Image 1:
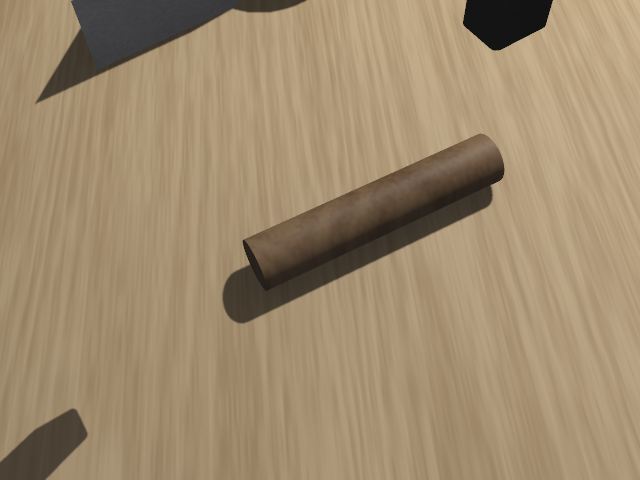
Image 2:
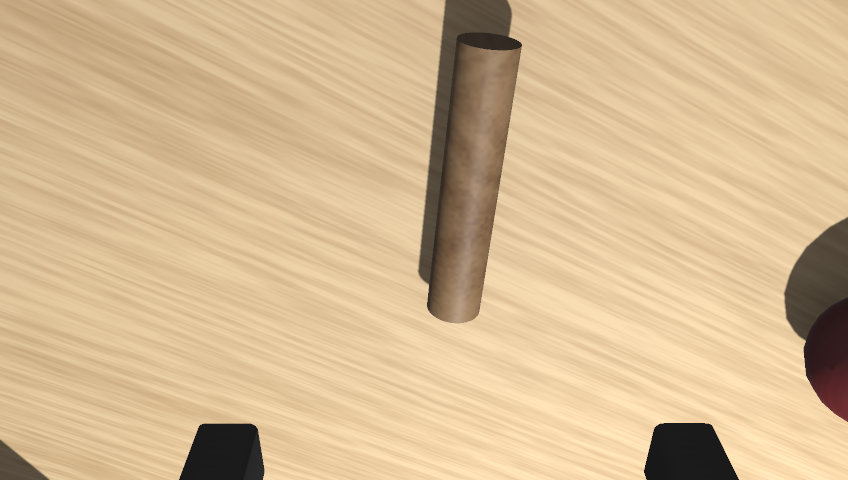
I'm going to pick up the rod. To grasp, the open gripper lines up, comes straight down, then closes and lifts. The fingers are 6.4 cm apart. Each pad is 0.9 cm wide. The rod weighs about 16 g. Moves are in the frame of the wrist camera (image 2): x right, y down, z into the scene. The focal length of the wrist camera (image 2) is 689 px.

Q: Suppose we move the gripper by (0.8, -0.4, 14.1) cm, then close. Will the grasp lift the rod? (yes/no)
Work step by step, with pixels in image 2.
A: Open fingertips: (372, 321) and (544, 321)
Their height above the table: 0.4 cm
Way in: clear.
Between the pads: nothing. They close 0.5 cm to the side of it.
Answer: no

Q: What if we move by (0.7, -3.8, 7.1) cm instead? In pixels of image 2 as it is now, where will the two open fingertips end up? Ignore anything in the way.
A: (349, 228) and (588, 228)

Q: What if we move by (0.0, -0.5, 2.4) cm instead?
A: (289, 385) and (609, 385)
